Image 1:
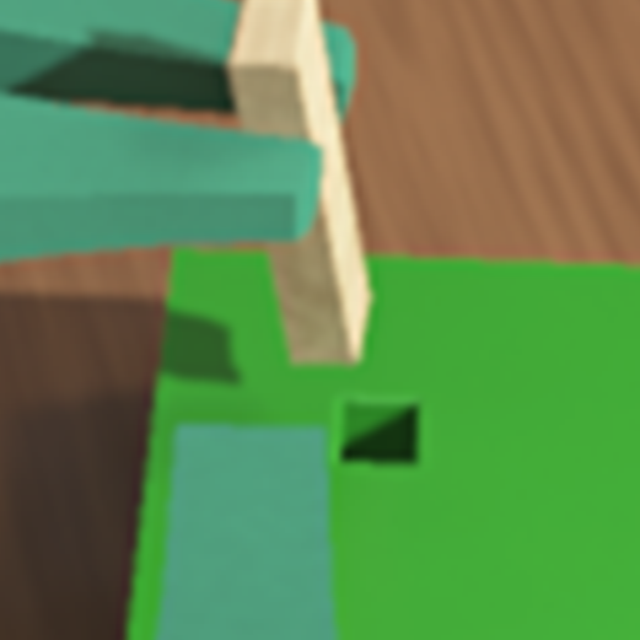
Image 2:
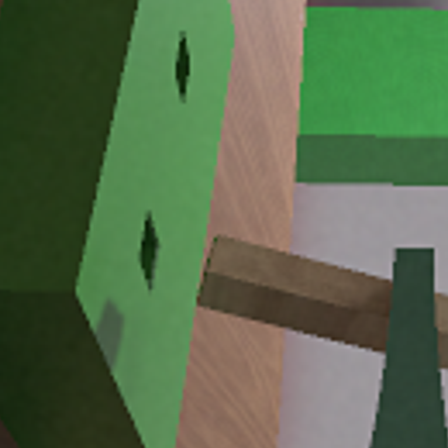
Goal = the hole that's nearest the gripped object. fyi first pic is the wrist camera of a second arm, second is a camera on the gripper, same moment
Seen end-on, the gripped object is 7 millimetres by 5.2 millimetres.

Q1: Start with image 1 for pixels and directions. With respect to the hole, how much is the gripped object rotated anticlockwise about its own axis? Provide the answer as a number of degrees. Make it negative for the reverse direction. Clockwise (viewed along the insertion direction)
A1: -7
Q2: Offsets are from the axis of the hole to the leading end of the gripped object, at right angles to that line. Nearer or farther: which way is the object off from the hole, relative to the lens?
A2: Farther
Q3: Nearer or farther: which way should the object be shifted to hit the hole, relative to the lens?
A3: Nearer
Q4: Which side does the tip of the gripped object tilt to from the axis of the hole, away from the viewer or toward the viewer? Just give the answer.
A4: Away
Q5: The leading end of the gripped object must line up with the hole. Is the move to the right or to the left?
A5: Right
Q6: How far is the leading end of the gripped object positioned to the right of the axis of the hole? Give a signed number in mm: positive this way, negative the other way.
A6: -4
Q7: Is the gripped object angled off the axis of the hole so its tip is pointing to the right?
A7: Yes
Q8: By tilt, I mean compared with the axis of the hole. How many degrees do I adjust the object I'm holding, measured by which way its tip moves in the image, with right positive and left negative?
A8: -8°
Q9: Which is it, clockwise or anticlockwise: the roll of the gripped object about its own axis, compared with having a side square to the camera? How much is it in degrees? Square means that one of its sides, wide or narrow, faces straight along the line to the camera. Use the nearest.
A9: Clockwise, 18°
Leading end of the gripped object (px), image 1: (330, 331)
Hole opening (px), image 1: (377, 430)
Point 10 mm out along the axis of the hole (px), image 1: (381, 333)
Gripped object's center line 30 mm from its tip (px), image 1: (281, 81)
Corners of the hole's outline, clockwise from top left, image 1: (341, 398), (416, 401), (414, 462), (338, 459)
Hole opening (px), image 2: (149, 251)
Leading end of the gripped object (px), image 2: (205, 269)
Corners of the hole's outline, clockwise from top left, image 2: (148, 211), (159, 246), (151, 291), (139, 257)
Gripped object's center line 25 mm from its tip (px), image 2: (415, 324)
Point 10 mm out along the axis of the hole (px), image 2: (234, 253)
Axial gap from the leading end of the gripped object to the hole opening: 7 mm
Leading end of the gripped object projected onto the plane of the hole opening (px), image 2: (139, 268)
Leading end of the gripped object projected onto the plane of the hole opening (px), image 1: (328, 403)
